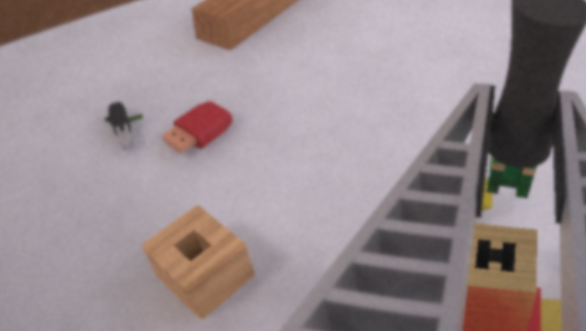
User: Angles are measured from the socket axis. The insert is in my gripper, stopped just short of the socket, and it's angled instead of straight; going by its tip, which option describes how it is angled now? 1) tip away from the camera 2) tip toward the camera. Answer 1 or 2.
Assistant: 1

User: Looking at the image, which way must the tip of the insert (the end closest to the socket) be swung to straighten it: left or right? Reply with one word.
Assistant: right

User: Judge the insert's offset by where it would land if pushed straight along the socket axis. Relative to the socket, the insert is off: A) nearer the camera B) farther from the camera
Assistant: A

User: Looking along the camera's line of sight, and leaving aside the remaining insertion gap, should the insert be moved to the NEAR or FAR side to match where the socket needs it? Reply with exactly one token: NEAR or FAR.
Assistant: FAR
